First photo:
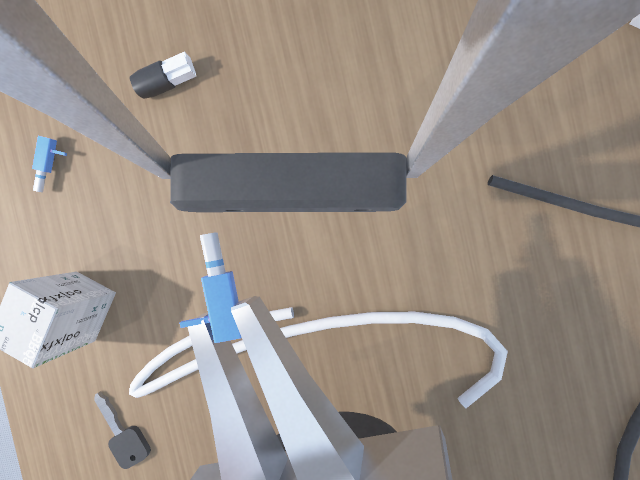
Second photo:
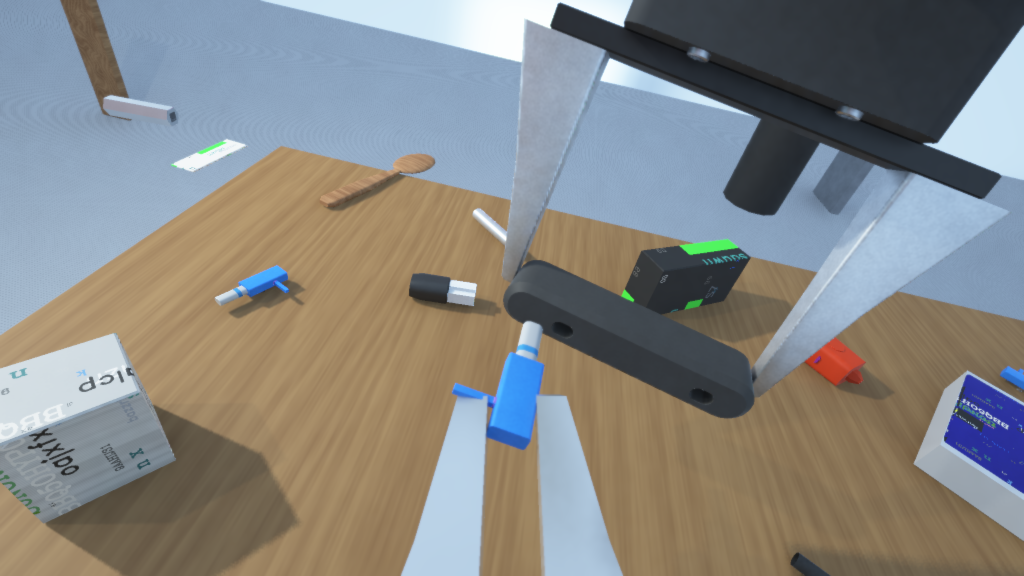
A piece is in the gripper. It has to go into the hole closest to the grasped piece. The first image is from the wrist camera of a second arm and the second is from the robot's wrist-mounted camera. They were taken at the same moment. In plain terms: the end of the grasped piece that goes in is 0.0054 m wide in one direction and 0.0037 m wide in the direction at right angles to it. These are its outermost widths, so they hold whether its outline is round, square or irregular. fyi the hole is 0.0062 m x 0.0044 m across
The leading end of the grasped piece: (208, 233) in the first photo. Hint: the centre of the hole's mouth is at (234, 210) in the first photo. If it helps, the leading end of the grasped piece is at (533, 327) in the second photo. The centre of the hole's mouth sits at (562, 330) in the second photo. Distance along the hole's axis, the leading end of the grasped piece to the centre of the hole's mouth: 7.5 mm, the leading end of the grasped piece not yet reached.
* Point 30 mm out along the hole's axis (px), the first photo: (234, 304)
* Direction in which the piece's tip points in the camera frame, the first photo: [-0.18, -0.98, -0.06]
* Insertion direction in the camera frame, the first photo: [0.00, -1.00, 0.03]
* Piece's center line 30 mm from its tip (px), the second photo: (511, 422)
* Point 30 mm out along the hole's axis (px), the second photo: (530, 404)
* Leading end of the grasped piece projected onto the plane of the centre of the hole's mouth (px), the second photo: (540, 312)
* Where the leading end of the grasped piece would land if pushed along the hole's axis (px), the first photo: (208, 209)
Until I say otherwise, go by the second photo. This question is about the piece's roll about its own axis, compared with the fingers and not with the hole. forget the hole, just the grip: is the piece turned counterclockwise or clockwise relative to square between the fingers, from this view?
clockwise
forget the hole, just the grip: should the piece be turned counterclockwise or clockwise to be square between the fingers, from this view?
counterclockwise
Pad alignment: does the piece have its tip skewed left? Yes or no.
No
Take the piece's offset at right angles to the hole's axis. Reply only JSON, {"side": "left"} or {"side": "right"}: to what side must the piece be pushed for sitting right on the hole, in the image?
{"side": "right"}
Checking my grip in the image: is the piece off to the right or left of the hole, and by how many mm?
Left, 8 mm
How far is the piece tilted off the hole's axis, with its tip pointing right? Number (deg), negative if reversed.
-10
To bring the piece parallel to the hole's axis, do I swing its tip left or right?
Right
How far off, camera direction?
2 mm too close to the camera.
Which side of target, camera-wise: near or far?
Near.
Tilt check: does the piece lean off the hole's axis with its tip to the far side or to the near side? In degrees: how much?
Near side, 5°
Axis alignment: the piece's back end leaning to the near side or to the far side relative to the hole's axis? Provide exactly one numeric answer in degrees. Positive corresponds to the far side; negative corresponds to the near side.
5
